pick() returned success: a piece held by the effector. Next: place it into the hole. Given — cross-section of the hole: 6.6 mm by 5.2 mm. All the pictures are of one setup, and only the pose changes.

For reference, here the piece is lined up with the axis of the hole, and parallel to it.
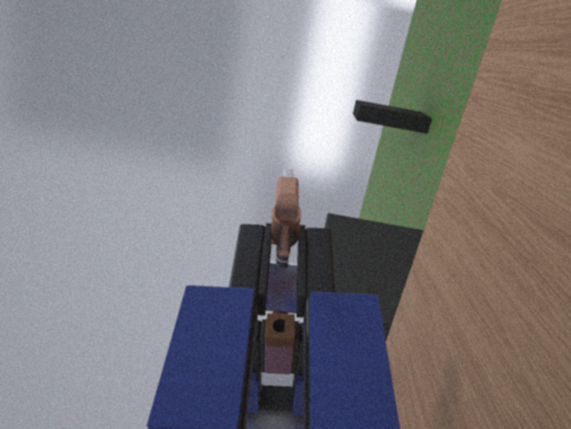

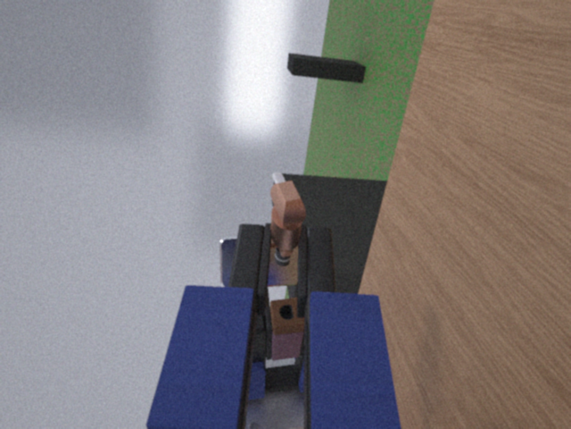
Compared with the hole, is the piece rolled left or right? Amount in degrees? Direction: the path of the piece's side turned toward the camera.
10° right
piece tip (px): [283, 260]

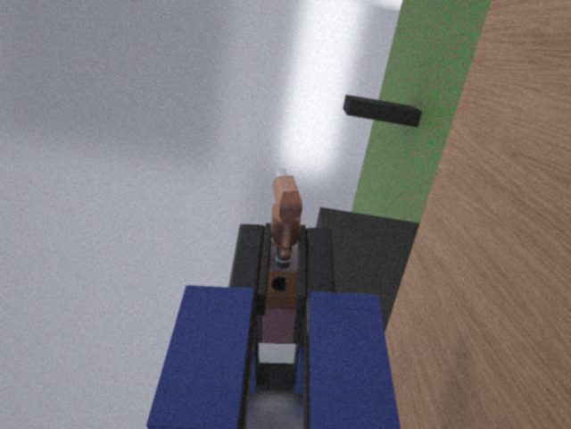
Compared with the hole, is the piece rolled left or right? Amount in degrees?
11° right
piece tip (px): [283, 262]
